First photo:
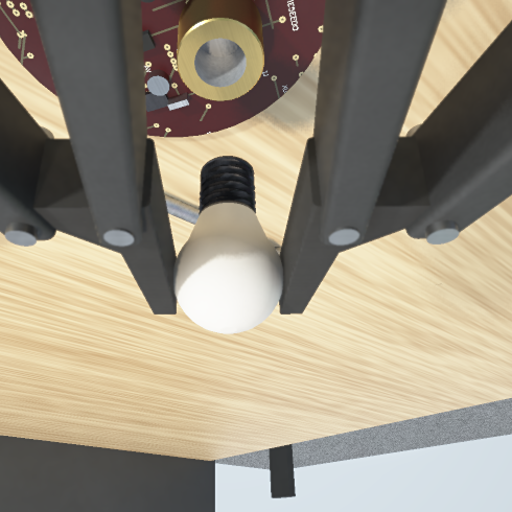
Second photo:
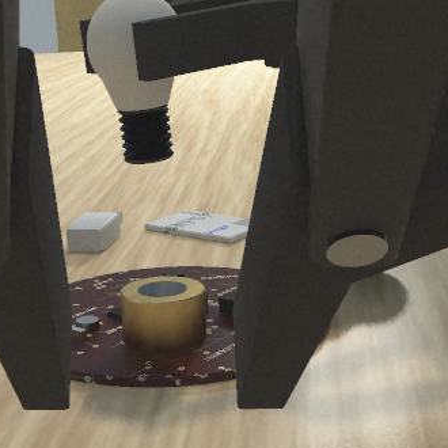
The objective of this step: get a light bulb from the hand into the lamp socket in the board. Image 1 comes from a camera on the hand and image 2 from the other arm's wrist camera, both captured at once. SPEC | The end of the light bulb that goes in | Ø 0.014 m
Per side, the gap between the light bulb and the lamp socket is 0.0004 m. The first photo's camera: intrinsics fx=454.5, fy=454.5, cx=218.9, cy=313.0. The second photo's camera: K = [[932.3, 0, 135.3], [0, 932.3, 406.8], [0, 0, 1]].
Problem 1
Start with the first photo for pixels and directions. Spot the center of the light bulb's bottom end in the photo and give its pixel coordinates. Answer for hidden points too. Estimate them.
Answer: (227, 173)
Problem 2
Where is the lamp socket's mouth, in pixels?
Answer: (220, 63)
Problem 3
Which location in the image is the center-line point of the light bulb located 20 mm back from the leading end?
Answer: (227, 241)
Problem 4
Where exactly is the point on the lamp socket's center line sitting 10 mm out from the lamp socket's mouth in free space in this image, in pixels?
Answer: (220, 87)
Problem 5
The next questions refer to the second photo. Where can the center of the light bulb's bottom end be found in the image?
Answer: (148, 158)
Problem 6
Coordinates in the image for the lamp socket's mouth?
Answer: (162, 288)
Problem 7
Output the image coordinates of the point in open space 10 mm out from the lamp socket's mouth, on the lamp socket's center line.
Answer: (160, 255)
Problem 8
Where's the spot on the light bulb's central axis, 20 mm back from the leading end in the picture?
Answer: (139, 81)
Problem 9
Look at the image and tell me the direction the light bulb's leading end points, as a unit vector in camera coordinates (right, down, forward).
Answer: [0.13, 0.88, 0.46]
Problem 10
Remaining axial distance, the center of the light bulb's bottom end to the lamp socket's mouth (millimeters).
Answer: 38 mm
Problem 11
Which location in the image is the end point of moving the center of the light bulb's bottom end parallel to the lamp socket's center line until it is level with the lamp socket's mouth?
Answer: (156, 292)
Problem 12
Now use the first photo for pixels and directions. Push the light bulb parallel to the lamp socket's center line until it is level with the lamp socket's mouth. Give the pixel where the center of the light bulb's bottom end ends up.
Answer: (226, 73)
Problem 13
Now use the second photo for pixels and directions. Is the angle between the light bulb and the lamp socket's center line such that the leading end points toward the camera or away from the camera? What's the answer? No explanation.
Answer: Away
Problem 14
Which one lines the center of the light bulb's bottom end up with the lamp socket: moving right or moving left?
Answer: Right
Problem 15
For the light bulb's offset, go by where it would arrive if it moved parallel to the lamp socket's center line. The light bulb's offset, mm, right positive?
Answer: -2 mm
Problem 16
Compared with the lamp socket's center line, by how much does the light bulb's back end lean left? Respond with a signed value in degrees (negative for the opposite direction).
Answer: 4
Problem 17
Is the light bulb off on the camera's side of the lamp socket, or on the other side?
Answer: the camera's side
